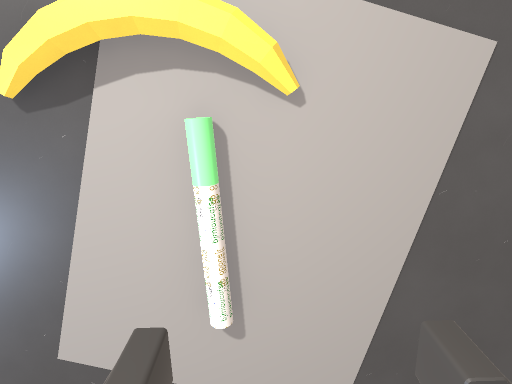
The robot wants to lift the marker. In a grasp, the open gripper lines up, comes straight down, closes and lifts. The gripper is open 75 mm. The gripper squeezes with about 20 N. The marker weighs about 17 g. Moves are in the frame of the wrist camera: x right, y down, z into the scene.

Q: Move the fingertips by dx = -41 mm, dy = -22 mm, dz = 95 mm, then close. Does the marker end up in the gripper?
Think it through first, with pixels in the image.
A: Open fingertips: (142, 238) and (268, 235)
Their height above the table: 26 mm
Way in: clear.
Between the pads: nothing. They close 10 mm short of it.
Answer: No.

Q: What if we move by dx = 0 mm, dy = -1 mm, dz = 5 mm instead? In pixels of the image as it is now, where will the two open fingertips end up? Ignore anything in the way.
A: (175, 342) and (408, 336)
